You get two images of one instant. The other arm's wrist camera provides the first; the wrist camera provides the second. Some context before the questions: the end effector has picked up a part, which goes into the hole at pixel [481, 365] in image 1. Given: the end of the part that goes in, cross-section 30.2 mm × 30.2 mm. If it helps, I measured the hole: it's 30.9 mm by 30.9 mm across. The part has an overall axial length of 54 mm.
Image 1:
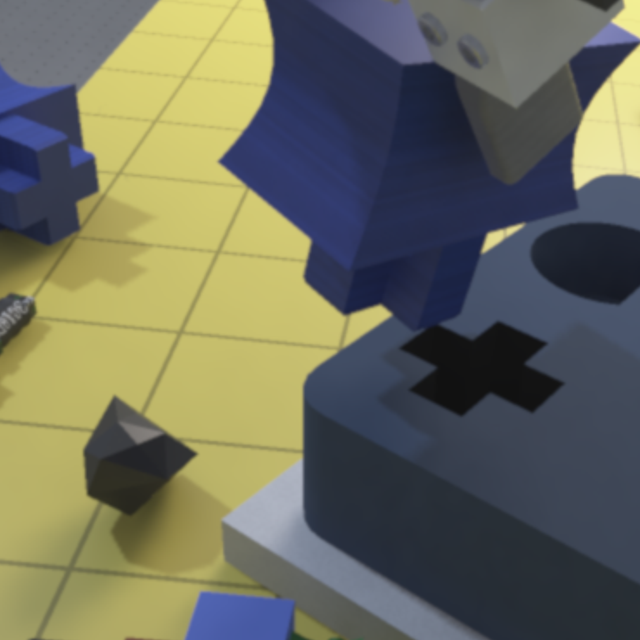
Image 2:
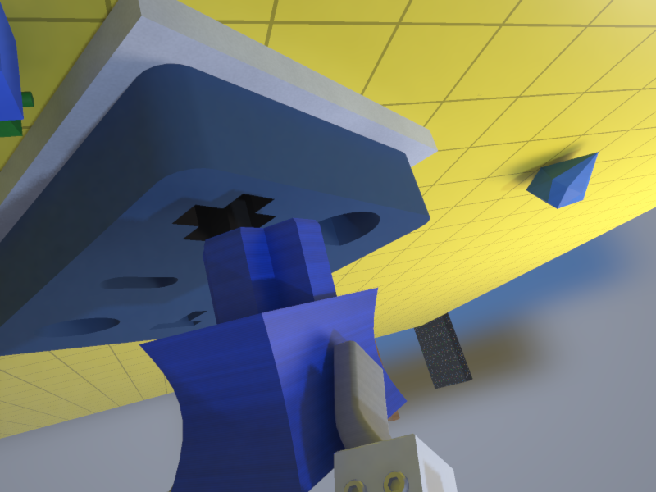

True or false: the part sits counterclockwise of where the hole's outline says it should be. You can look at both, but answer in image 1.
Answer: False.
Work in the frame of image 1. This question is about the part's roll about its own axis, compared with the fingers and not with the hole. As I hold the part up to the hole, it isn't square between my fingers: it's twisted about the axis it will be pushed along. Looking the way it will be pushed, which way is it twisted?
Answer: Counterclockwise
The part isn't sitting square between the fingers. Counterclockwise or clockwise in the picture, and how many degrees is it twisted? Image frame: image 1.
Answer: Counterclockwise, 5°
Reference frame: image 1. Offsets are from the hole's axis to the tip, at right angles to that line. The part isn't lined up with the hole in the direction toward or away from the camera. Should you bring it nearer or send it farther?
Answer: Nearer
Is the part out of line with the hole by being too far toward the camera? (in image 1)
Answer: No
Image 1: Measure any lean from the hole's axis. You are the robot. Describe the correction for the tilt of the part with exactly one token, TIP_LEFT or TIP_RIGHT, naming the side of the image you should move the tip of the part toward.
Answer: TIP_RIGHT
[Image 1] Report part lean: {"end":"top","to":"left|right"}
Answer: {"end":"top","to":"right"}
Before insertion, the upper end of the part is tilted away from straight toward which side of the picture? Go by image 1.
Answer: Right
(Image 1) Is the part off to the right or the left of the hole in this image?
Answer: The left
